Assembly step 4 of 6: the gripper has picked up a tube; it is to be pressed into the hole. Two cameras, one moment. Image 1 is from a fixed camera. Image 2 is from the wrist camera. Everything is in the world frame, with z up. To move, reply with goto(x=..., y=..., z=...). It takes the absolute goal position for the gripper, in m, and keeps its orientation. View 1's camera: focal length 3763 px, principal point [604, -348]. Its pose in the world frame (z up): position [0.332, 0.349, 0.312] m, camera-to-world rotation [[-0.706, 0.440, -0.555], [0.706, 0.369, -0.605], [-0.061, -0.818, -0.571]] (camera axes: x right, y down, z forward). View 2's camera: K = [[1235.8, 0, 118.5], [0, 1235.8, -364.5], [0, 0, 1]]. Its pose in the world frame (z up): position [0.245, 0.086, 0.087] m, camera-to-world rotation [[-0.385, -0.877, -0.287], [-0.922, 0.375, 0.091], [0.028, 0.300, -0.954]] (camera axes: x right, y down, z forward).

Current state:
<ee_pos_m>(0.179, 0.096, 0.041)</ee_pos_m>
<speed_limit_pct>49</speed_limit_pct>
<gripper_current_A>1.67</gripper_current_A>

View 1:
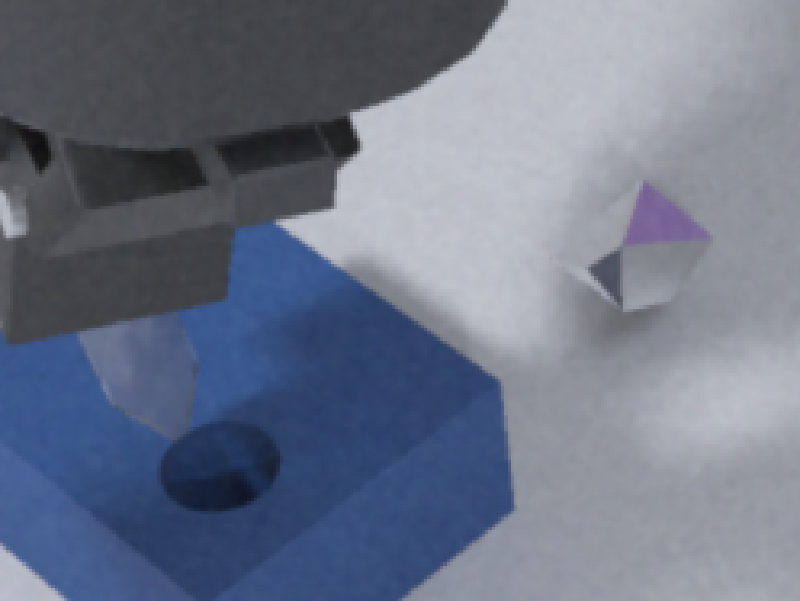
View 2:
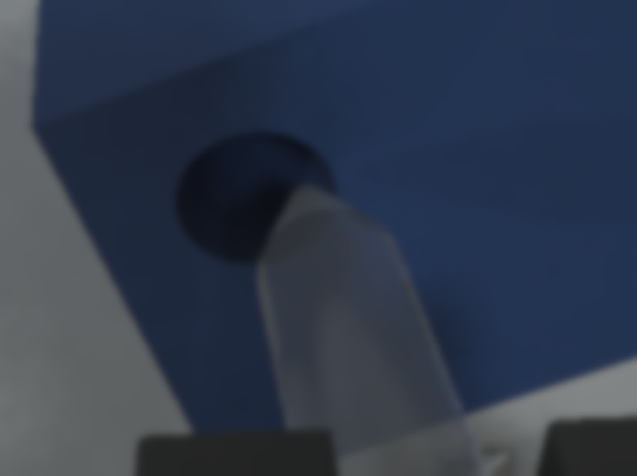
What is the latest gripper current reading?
1.67 A
